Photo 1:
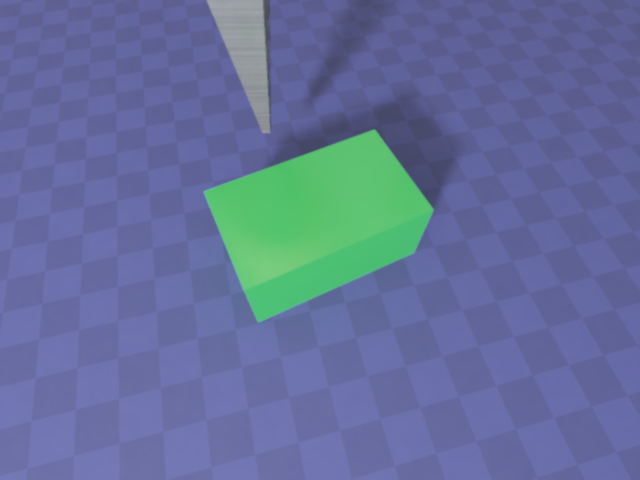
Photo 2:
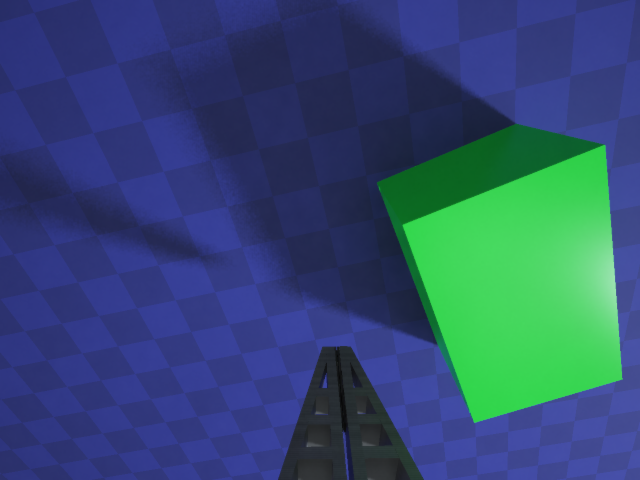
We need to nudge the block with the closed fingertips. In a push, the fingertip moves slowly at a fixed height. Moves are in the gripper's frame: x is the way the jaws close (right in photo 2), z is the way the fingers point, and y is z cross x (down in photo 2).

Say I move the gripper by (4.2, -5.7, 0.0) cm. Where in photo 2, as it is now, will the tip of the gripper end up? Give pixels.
(469, 217)

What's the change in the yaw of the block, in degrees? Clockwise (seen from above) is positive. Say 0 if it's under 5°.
29
